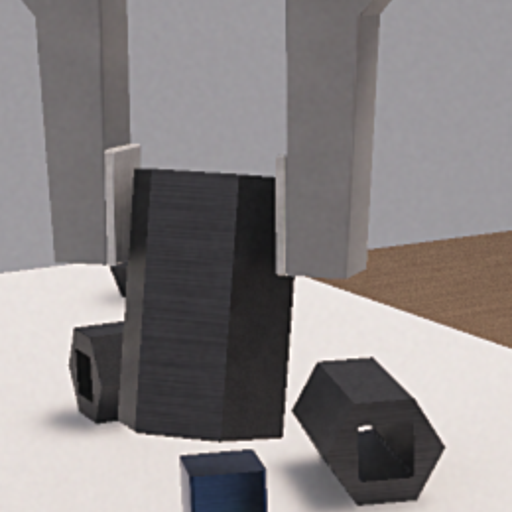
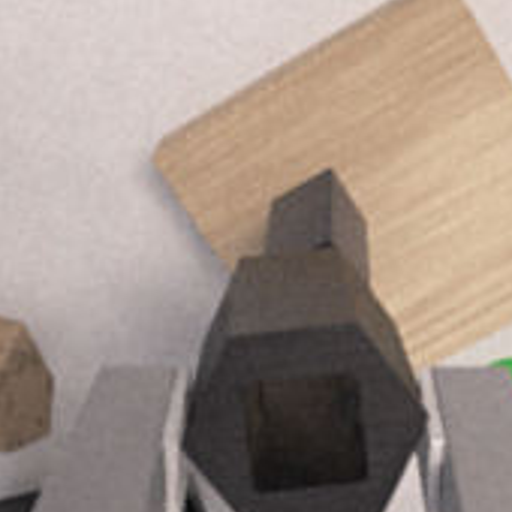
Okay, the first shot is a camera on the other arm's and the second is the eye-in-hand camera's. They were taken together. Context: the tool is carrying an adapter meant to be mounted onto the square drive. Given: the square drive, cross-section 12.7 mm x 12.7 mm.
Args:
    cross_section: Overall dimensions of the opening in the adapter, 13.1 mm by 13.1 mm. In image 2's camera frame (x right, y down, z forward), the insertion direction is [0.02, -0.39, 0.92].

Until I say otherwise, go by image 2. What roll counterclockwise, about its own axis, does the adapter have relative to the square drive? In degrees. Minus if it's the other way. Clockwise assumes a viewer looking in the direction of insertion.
-26
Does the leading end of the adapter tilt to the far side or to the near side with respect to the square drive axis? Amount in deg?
Far side, 11 deg
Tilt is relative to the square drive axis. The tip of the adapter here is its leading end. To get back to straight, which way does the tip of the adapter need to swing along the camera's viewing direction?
Toward the camera
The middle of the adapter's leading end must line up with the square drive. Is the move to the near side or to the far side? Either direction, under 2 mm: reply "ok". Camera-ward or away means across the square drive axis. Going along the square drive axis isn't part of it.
Near side
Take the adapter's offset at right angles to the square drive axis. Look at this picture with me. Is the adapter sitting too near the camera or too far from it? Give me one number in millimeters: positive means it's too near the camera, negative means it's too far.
-3.5 mm
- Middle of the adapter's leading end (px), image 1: (199, 430)
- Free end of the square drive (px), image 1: (222, 462)
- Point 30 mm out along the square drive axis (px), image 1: (213, 283)
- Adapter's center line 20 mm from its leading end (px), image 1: (207, 307)
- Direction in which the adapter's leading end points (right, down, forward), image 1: [-0.07, 0.99, 0.10]
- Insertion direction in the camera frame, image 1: [0.05, 0.97, 0.25]
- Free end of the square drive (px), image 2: (315, 294)
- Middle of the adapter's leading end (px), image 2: (298, 333)
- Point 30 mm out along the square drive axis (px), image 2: (311, 393)
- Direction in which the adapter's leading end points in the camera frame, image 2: [-0.03, -0.22, 0.98]
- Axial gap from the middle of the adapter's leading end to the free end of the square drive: 6.3 mm
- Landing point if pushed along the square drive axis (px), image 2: (299, 314)
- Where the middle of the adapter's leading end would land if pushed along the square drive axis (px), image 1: (201, 467)
